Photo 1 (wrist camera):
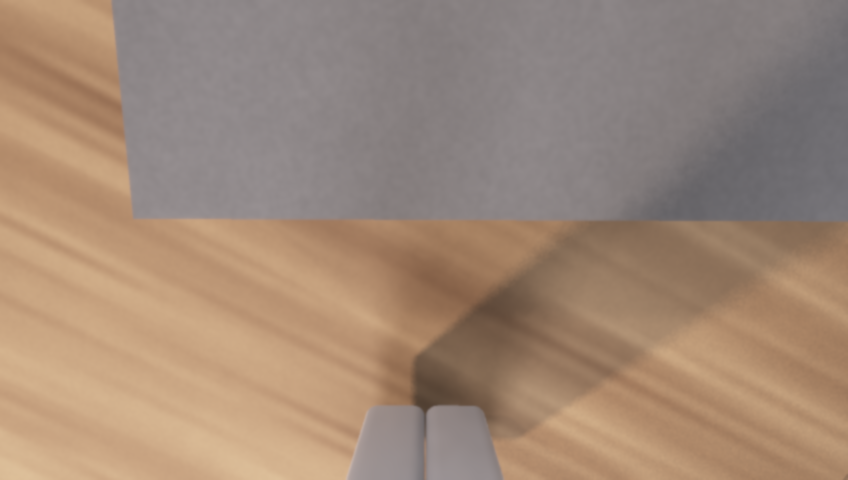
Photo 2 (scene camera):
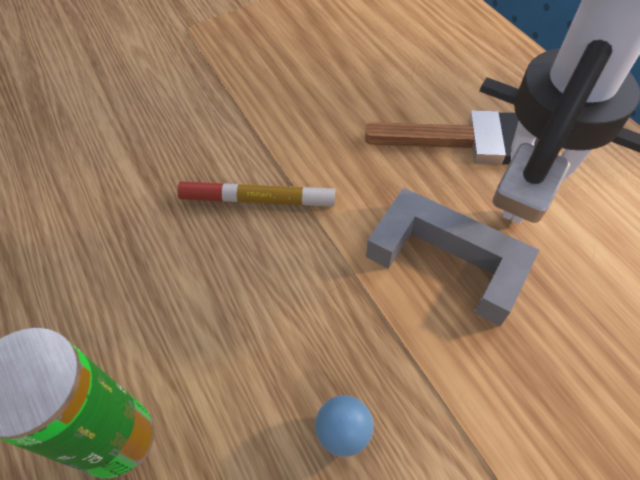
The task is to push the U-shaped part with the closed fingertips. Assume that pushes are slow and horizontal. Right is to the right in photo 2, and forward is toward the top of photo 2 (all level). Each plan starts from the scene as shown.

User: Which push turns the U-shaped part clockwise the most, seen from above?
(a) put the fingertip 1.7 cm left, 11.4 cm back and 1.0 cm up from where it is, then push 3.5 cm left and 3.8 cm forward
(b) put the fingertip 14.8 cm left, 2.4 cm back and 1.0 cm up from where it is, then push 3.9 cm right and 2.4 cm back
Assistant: (a)
